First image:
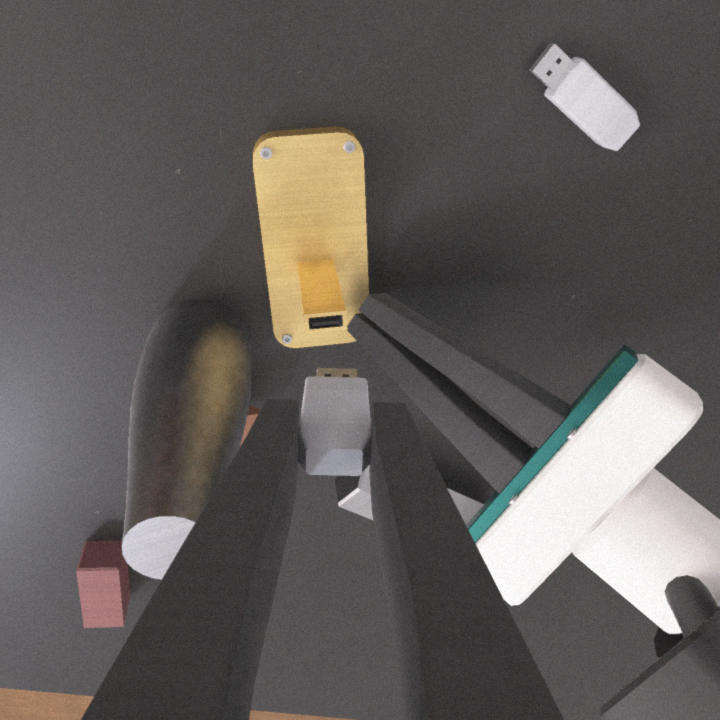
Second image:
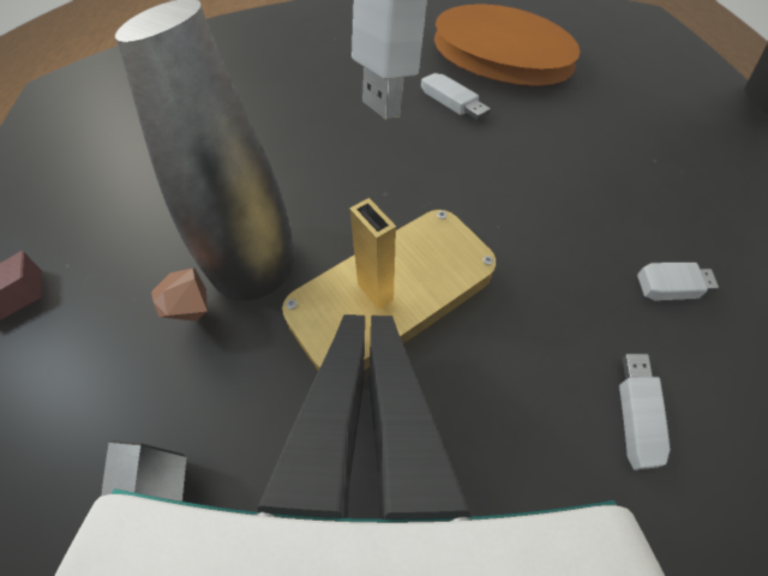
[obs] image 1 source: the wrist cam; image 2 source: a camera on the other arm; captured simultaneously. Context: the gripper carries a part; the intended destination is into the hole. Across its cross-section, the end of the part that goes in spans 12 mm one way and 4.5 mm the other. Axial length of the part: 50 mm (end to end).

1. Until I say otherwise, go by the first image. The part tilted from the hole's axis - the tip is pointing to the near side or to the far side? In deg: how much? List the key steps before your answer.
If it were straight, the part would be seen about 33° from end-on
It's seen about 24° from end-on
Its rear end leans 33 - 24 = 9° to the near side, so its tip points to the far side
So: 9° to the far side
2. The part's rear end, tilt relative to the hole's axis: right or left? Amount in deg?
5° left
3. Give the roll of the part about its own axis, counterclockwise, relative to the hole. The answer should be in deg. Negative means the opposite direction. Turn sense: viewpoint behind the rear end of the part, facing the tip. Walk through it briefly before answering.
Across its tip, its midline runs from (316, 374) to (356, 375)
Matched to the hole, that would run from (316, 375) to (356, 373)
So it's rolled about 5° clockwise
So: -5
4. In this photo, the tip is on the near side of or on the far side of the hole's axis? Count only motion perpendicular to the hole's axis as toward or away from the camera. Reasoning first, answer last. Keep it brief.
The first image: tip at (336, 374), hole at (325, 322)
The second image: tip at (380, 109), hole at (372, 217)
Let g be the gap along the axis, d the offset away from the first image's camera, and s the offset to the right in the first image
s ≈ 0.4 mm
In the first image it looks 16.2 mm out along the axis: 0.47 g + 0.88 d = 16.2
In the second image it looks 28.1 mm out along the axis: 0.64 g - 0.48 d - 0.59 s = 28.1
Solving: g = 41.5 mm, d = -3.7 mm
So: Near side
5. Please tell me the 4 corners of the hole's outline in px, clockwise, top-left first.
(308, 317), (342, 314), (343, 326), (309, 329)
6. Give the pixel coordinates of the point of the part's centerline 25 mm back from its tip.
(335, 412)
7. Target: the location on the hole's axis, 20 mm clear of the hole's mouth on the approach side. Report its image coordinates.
(330, 350)
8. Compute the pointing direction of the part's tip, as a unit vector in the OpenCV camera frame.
[-0.02, -0.38, 0.92]
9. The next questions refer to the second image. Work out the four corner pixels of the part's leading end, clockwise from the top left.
(361, 101), (376, 98), (400, 117), (385, 120)
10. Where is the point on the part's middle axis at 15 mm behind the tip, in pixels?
(384, 55)
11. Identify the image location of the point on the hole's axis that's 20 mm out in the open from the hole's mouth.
(370, 172)
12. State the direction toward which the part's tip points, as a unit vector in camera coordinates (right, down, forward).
[-0.06, 0.65, 0.76]
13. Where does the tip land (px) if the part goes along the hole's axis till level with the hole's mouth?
(381, 212)
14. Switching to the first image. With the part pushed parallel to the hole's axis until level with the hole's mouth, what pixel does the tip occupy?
(325, 313)
